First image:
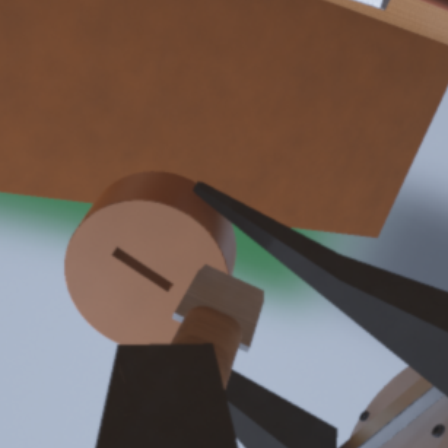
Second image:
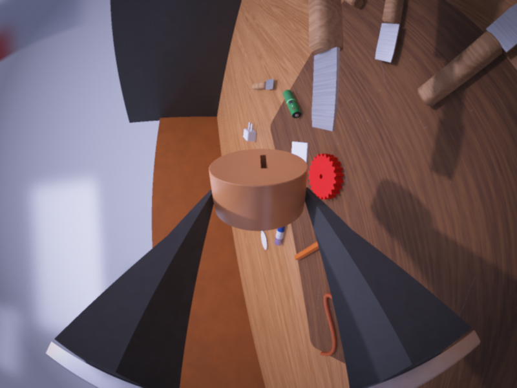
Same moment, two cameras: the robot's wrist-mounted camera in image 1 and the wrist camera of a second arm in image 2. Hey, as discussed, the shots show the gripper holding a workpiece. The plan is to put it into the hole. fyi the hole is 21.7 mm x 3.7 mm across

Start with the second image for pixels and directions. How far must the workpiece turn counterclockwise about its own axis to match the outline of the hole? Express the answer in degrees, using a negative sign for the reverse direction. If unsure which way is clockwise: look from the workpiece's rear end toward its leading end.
-13.1
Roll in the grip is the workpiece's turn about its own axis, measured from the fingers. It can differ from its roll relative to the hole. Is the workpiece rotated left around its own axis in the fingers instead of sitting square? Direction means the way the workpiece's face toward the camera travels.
Yes
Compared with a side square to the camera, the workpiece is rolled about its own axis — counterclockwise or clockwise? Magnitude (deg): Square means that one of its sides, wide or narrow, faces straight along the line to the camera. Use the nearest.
31.6° counterclockwise
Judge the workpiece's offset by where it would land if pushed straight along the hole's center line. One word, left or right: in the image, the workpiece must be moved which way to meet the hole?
left
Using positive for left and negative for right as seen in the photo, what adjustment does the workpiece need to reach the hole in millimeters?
+29.1 mm
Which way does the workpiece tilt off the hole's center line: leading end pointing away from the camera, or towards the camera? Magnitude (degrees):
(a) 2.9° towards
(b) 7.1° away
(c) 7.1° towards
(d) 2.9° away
c
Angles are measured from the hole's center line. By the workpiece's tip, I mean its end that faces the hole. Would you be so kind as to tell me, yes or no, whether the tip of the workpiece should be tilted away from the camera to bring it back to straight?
Yes
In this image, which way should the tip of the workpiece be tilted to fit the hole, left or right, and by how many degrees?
Right, 2.2 degrees
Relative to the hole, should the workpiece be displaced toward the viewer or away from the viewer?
Away from the viewer
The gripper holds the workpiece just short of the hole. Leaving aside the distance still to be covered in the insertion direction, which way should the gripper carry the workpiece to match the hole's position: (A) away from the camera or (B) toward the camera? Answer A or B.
A
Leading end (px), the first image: [234, 278]
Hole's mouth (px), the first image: [142, 269]
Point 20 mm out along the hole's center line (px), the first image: [129, 299]
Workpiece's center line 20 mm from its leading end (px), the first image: [222, 305]
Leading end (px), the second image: [322, 128]
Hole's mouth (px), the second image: [263, 161]
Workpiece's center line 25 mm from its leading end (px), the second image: [325, 75]
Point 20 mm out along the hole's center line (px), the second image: [263, 126]
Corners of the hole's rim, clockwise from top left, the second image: [260, 155], [266, 154], [267, 168], [260, 168]
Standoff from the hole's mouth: 23.0 mm
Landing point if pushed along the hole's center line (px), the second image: [318, 174]
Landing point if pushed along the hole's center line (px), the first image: [241, 243]
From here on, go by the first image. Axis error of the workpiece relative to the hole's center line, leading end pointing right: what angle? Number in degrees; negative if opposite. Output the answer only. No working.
5.4
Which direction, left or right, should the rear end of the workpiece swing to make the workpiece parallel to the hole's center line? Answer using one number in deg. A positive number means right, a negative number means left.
5.4
